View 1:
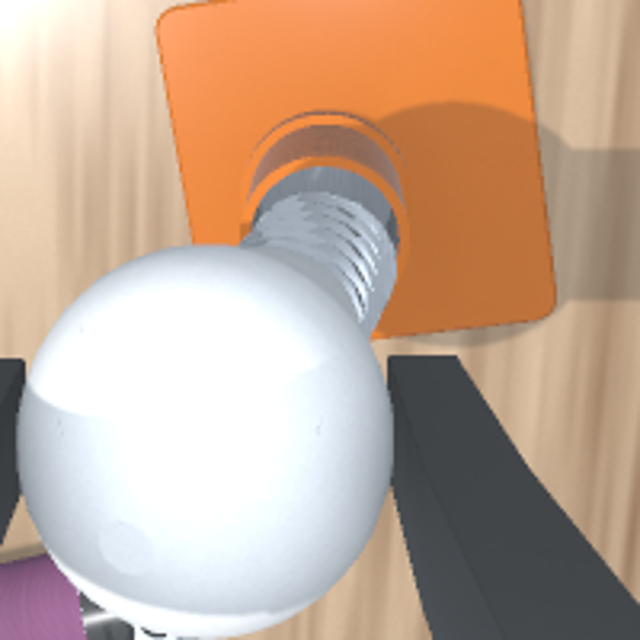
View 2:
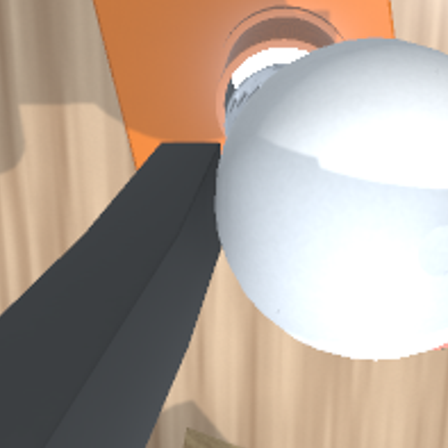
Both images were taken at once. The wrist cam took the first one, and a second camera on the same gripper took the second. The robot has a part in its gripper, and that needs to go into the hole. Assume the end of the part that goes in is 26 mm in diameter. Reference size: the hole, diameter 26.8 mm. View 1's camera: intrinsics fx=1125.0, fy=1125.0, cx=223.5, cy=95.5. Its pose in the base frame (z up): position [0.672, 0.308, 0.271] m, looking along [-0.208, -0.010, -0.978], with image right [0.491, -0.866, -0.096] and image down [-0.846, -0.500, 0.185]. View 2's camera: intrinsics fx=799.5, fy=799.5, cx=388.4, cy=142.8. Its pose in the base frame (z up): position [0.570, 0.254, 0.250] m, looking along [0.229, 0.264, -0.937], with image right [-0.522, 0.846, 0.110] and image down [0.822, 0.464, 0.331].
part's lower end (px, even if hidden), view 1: (325, 259)
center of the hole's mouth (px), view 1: (324, 238)
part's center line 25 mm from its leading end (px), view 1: (279, 324)
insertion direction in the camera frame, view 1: [0.10, -0.18, 0.98]
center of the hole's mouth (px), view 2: (284, 106)
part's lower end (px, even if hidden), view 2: (283, 121)
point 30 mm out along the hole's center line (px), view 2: (282, 151)
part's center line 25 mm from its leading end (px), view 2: (317, 148)
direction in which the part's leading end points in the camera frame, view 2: [-0.37, -0.23, 0.90]
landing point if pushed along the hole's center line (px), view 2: (283, 105)
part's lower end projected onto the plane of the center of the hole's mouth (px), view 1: (325, 238)
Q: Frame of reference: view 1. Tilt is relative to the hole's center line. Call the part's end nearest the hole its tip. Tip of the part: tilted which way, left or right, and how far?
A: 15° to the right
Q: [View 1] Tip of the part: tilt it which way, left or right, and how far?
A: 15° to the left
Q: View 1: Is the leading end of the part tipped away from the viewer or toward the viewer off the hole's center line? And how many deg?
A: 6 degrees toward
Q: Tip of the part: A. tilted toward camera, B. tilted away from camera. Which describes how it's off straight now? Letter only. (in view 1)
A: A
